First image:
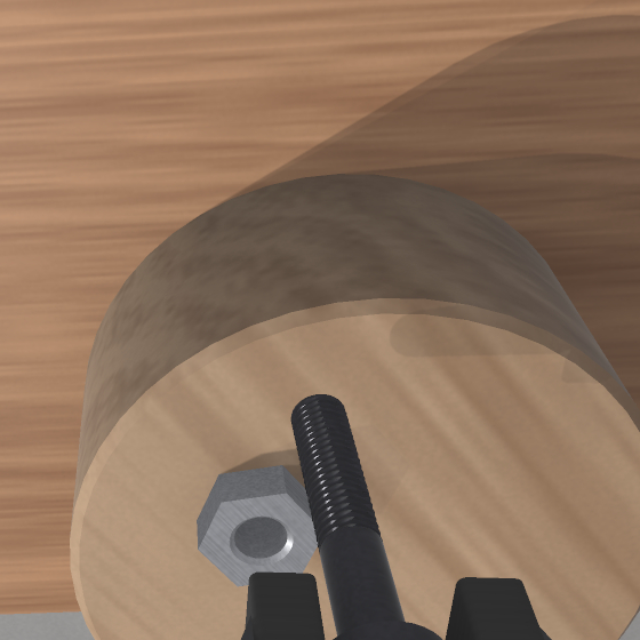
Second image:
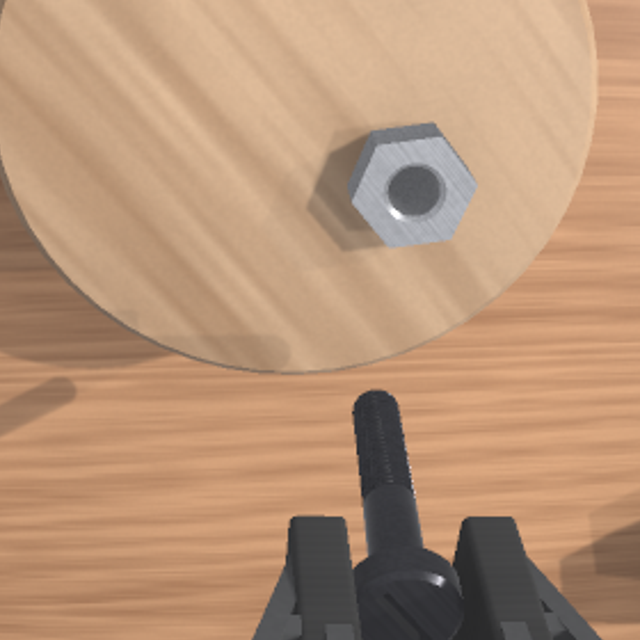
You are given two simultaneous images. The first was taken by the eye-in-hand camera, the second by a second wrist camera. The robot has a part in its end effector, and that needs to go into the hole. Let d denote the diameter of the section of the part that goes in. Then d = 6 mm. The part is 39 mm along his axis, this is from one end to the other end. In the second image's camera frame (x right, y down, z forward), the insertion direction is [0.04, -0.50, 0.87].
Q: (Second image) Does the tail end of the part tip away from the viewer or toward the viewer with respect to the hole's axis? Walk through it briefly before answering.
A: If it were straight, the part would be seen about 34° from end-on
It's seen about 31° from end-on
Its tail end leans 34 - 31 = 3° toward the viewer, so its tip points away from the viewer
Answer: toward
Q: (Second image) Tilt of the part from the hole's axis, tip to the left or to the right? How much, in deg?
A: right, 1°
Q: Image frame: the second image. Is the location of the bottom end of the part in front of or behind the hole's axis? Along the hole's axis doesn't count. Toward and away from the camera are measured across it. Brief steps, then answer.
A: The second image: tip at (375, 408), hole at (415, 193)
The first image: tip at (318, 415), hole at (261, 541)
Let g be the gap along the axis, d the offset away from the second image's camera, and s the offset to the right in the second image
s ≈ -12.1 mm
In the second image it looks 22.8 mm out along the axis: 0.39 g + 0.91 d + 0.11 s = 22.8
In the first image it looks -12.5 mm out along the axis: 0.64 g - 0.75 d + 0.15 s = -12.5
Solving: g = 9.6 mm, d = 22.4 mm
Answer: behind
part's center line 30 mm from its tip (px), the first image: (370, 624)
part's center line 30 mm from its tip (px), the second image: (396, 560)
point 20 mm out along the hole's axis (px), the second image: (443, 262)
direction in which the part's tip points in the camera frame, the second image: [0.08, -0.46, 0.89]
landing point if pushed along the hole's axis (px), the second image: (367, 369)
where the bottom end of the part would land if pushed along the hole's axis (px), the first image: (308, 368)
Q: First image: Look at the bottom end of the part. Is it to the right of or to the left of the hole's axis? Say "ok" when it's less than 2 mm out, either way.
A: right
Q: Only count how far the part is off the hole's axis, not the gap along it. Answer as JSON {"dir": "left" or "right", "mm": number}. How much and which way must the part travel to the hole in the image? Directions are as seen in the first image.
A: {"dir": "left", "mm": 8.5}
